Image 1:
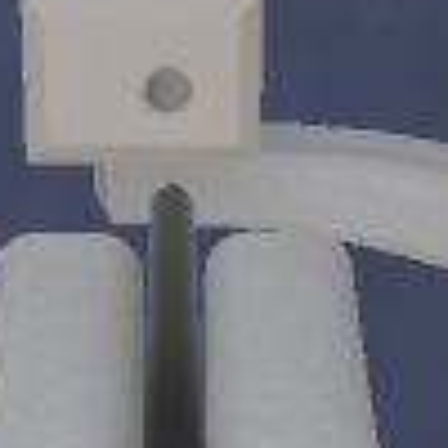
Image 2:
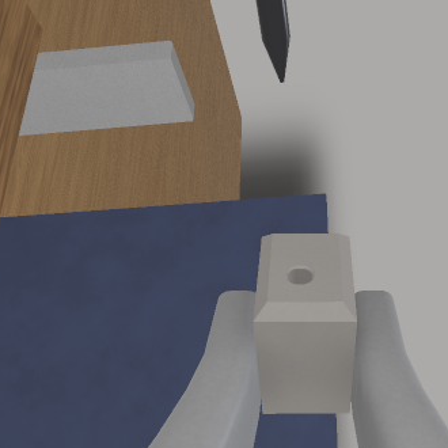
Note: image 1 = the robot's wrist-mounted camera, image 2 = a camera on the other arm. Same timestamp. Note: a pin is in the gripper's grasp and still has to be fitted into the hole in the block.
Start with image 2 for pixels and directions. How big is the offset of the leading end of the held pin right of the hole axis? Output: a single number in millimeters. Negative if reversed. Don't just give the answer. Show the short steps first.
Leading end at (282, 81), hole at (299, 274)
Gap along the axis ≈ 29.6 mm
Pushed straight in, it lands at (289, 276)
Its miss has a component of 10.7 px left
Scale that way ≈ 6.38 px/mm
Offset = 10.7 / 6.38 = 1.7 mm
Final answer: -1.7
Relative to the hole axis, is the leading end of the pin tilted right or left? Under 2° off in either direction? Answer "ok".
right
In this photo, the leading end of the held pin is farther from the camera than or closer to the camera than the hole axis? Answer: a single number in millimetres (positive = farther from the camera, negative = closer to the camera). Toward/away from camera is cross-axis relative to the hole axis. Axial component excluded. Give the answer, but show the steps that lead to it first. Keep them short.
Leading end at (282, 81), hole at (299, 274)
Gap along the axis ≈ 29.6 mm
Pushed straight in, it lands at (289, 276)
Its miss has a component of 1.5 px closer to the camera
Scale that way ≈ 4.03 px/mm
Offset = 1.5 / 4.03 = 0.4 mm
Final answer: -0.4
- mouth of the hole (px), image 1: (168, 92)
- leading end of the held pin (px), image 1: (171, 185)
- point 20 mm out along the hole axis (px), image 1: (166, 137)
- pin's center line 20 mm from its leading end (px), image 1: (172, 286)
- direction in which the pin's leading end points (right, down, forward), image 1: [0.00, -0.43, 0.90]
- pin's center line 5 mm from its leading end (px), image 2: (275, 36)
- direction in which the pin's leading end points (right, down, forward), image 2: [0.10, 0.70, 0.70]
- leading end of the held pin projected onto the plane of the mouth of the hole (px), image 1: (173, 110)
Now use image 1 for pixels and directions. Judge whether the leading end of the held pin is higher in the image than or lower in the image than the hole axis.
lower
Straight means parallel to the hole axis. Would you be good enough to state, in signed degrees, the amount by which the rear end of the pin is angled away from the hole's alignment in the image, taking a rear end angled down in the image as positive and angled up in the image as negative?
+6°
